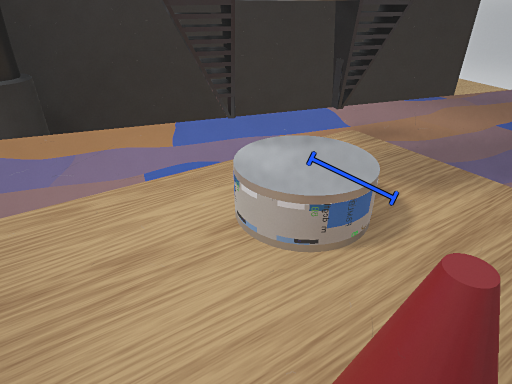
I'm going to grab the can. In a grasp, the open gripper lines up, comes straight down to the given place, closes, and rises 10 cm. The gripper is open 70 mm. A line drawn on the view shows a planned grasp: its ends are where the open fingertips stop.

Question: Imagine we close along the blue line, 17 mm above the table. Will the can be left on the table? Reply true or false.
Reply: true
